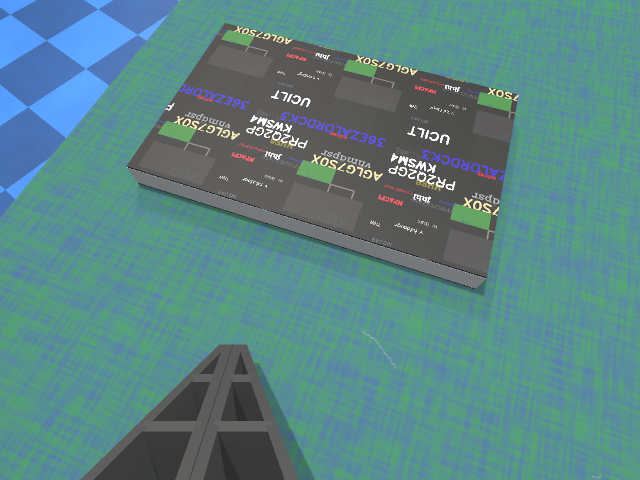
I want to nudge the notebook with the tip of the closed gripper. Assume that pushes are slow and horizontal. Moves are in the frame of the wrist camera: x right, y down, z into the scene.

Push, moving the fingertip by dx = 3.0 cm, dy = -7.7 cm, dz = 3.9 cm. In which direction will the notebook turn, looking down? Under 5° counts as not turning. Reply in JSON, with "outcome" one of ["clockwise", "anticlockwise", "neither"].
{"outcome": "neither"}
